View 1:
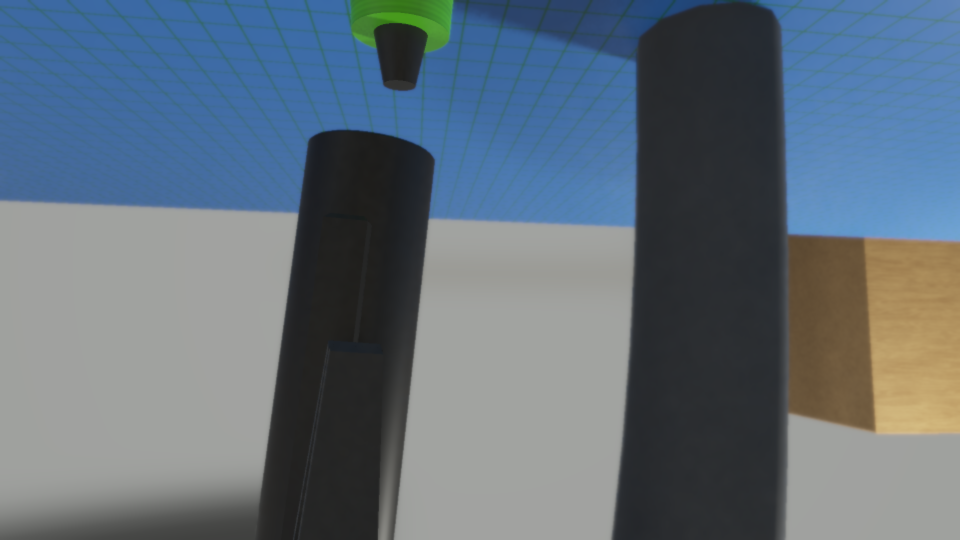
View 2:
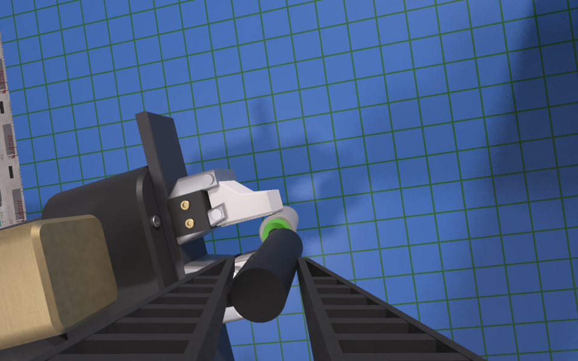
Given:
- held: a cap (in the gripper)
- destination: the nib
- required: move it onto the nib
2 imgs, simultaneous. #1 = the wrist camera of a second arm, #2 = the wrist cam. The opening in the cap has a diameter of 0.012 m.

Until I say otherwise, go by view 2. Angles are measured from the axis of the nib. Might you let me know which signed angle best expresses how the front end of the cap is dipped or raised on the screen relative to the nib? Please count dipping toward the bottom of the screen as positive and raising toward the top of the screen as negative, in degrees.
-5°
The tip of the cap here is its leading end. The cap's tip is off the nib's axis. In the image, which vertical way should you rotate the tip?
Down
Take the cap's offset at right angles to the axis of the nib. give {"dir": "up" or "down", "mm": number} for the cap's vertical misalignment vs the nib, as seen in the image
{"dir": "down", "mm": 2.3}
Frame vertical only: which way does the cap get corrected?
Toward the top
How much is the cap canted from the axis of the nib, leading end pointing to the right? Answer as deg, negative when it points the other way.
4
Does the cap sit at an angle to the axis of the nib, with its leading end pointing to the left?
no
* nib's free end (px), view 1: (399, 85)
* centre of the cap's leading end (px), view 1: (373, 151)
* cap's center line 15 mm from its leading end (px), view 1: (356, 285)
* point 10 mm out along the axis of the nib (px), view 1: (396, 180)
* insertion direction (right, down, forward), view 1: [0.03, -1.00, 0.01]
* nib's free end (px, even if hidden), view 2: (274, 237)
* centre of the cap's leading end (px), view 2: (283, 246)
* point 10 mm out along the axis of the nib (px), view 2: (271, 242)
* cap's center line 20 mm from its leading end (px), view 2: (274, 264)
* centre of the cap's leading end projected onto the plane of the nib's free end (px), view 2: (284, 243)
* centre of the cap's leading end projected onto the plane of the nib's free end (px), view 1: (374, 94)
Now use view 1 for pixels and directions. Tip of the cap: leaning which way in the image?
Right
